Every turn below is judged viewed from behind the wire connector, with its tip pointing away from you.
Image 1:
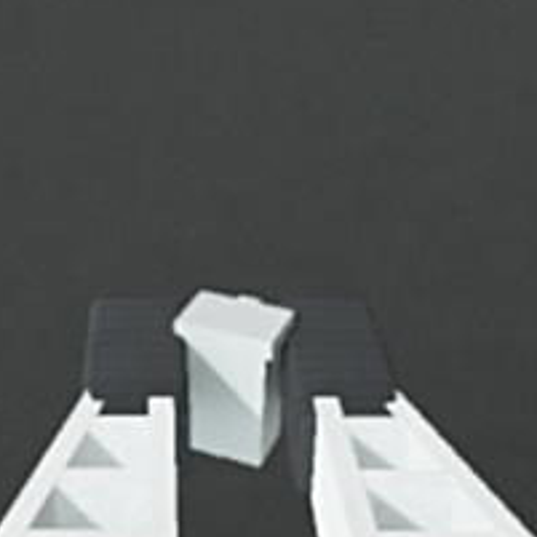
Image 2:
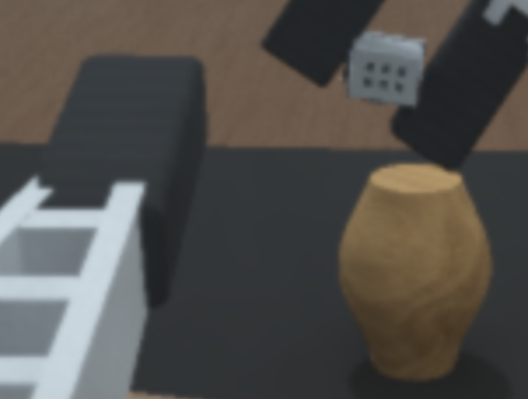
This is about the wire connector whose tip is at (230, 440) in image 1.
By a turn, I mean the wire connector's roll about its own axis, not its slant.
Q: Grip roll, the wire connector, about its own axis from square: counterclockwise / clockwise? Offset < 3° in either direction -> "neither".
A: clockwise

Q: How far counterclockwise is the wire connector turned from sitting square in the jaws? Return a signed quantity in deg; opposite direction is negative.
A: -24

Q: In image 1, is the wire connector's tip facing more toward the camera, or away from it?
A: away
